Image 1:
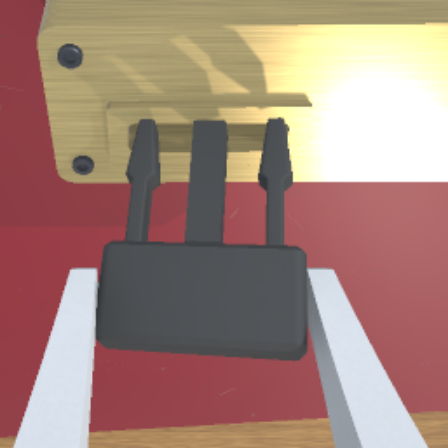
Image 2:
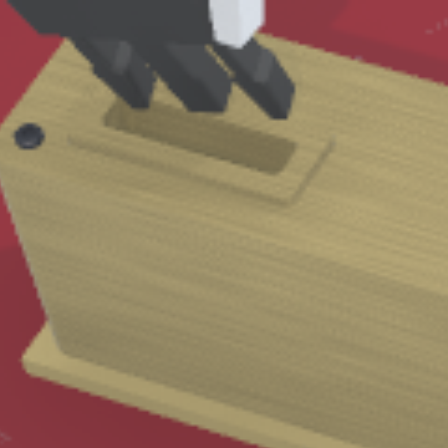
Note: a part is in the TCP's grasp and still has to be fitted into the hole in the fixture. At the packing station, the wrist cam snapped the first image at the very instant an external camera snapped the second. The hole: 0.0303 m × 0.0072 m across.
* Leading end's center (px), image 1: (211, 126)
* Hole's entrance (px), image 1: (207, 137)
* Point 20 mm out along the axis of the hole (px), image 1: (214, 217)
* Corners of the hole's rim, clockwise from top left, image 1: (127, 123), (290, 122), (285, 151), (128, 152)
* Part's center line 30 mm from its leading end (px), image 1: (201, 288)
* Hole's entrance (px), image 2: (199, 133)
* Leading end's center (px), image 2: (213, 97)
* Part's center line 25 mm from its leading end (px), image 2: (137, 12)
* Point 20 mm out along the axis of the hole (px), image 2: (170, 33)
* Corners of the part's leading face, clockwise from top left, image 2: (140, 75), (296, 85), (287, 120), (130, 109)
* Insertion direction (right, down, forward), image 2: [0.05, 0.55, 0.84]
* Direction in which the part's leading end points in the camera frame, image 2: [0.26, 0.29, 0.92]
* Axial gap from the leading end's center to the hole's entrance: 0.27 cm
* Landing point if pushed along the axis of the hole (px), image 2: (216, 110)
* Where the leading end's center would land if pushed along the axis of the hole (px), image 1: (210, 117)

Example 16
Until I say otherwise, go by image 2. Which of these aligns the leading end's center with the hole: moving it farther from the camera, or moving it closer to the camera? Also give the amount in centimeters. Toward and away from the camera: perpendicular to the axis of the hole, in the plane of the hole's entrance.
Closer, 0.37 cm

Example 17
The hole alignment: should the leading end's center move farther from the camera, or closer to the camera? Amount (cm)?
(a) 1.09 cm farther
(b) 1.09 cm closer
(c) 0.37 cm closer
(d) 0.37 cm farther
c

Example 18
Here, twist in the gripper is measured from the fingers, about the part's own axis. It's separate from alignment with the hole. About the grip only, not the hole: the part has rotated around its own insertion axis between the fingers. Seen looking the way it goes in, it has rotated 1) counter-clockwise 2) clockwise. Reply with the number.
1

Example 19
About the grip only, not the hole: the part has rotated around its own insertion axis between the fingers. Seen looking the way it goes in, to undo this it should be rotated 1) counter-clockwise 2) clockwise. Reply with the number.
2

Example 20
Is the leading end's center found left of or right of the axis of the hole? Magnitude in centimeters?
Right, 0.34 cm

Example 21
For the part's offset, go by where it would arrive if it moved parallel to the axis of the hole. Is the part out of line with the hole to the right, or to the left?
right

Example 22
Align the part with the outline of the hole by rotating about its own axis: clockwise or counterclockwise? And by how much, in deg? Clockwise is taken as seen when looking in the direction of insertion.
Clockwise, 9°

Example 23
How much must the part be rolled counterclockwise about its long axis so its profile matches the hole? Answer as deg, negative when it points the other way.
-9

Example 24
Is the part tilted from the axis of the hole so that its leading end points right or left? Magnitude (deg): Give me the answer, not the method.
Right, 16°

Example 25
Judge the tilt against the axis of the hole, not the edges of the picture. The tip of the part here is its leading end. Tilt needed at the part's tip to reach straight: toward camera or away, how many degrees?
Toward, 11°

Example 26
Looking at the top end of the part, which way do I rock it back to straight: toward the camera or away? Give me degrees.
Away from the camera, 11°

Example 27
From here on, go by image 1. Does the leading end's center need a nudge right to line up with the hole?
No
